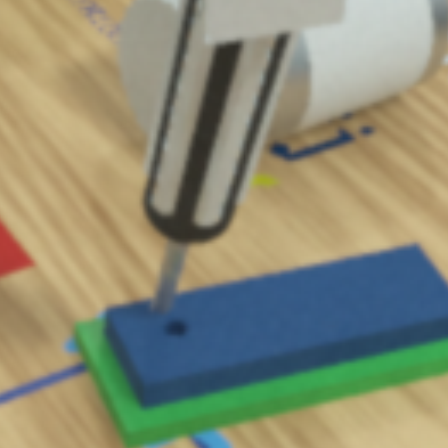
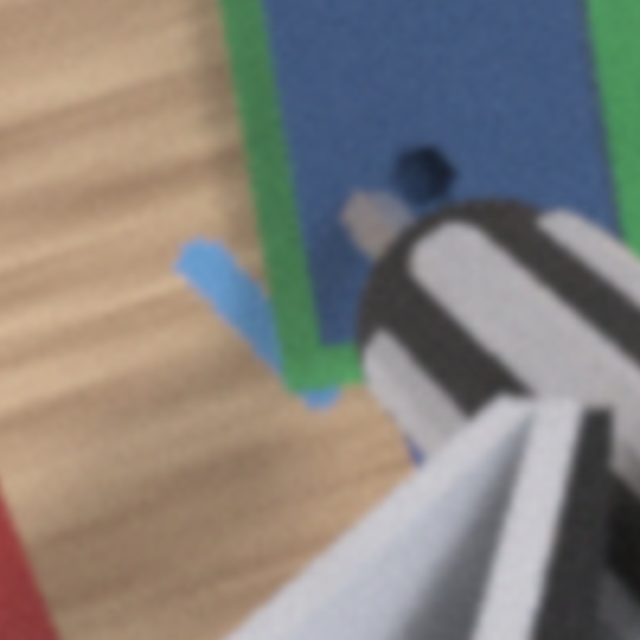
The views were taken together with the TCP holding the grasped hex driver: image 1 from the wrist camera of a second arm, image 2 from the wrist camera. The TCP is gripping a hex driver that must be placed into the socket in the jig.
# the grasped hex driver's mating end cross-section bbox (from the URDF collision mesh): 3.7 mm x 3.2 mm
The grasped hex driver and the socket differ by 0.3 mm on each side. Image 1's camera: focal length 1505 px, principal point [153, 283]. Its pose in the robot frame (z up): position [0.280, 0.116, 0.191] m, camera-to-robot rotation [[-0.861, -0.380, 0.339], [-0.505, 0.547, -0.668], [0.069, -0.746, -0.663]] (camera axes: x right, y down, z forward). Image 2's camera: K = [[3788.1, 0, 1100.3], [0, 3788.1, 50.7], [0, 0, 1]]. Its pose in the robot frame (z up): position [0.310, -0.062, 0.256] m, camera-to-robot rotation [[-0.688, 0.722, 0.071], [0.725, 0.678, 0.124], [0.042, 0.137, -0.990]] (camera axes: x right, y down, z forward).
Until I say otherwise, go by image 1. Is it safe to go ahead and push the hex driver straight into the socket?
Not yet. Swing the hex driver's rear end 5° to the left and 19° further from the camera, pivoting on its tip. Roll it 13° anticlockwise, as seen from its rear end. Shift the hex driver 2.9 mm to the right and 2.4 mm nearer to the camera. Then guide it straight in.
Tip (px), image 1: [161, 305]
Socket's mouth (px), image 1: [175, 326]
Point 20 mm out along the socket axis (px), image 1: [185, 239]
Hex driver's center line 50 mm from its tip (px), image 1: [204, 145]
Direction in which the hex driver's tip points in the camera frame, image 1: [-0.12, 0.48, 0.87]
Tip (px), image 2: [368, 214]
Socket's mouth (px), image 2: [422, 176]
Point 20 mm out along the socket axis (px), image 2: [376, 233]
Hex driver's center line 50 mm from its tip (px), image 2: [554, 390]
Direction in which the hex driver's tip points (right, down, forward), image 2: [-0.37, -0.14, 0.92]
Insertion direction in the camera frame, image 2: [-0.04, -0.14, 0.99]
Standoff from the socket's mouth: 2.4 mm
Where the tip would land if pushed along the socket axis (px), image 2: [374, 207]
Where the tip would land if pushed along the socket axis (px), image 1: [160, 315]
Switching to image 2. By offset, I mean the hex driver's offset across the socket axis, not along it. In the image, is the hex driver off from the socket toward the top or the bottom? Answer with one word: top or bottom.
bottom
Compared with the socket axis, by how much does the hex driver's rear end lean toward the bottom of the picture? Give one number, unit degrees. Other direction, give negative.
1
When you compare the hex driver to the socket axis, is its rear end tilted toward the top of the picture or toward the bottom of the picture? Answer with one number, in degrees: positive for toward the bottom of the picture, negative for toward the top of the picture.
1
